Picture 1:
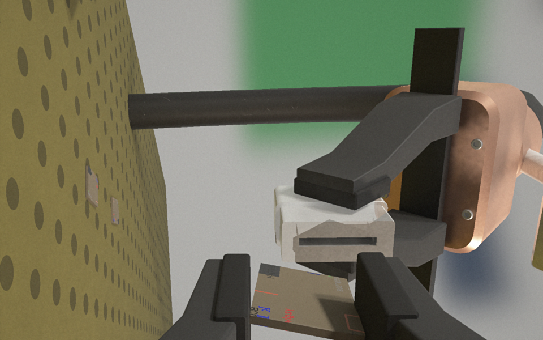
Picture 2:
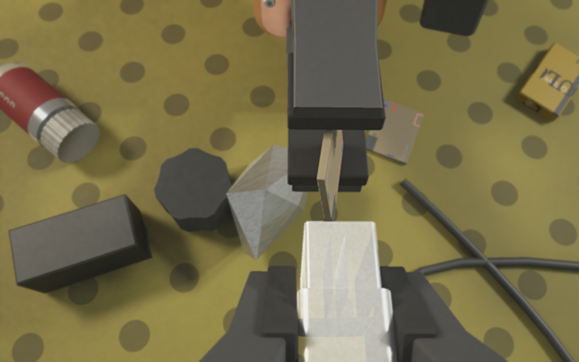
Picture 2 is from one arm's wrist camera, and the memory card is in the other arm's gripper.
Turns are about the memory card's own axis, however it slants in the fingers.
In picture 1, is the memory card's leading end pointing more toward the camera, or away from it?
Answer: away

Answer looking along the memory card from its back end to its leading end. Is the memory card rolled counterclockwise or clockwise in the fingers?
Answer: clockwise
